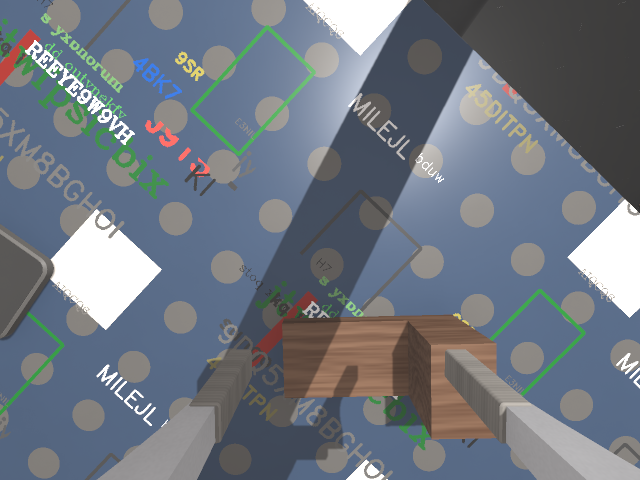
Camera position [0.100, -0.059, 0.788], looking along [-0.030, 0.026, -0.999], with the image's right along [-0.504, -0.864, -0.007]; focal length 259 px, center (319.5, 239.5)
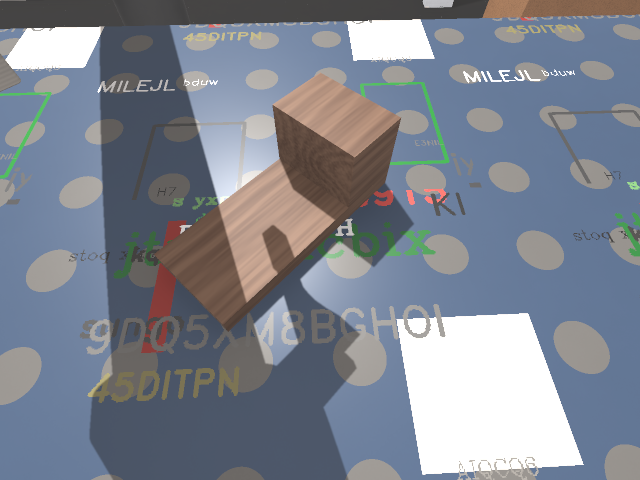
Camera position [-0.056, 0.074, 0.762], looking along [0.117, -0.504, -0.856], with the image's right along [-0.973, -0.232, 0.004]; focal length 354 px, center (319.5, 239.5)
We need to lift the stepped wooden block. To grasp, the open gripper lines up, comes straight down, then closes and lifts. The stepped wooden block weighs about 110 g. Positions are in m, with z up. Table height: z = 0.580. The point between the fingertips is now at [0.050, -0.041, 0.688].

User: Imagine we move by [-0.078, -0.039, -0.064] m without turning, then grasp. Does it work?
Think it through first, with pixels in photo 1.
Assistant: Open fingertips: [392, 385] and [509, 385]
Their height above the table: 0.044 m
Way in: clear.
The fingers overlap it by 0.010 m from their tips.
Width at the pads: 0.039 m
Once gripped, the pads press on it head-on.
Weight: about 110 g
Center of mass: [406, 363], 0.023 m horizontally from the middle of where it's gripped
The pads can hold that.
Answer: Yes

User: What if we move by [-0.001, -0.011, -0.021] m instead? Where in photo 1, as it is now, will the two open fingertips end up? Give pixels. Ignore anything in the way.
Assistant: [285, 331] and [445, 330]

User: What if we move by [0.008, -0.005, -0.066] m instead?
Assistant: [279, 297] and [396, 296]

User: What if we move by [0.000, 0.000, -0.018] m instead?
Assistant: [262, 343] and [425, 343]

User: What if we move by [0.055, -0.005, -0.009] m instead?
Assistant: [201, 234] and [380, 233]

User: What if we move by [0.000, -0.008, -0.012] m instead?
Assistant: [274, 340] and [446, 340]

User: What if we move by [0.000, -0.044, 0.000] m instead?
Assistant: [348, 308] and [543, 307]

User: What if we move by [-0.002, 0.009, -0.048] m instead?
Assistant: [263, 331] and [393, 331]

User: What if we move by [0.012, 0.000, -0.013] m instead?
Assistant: [245, 324] and [416, 324]
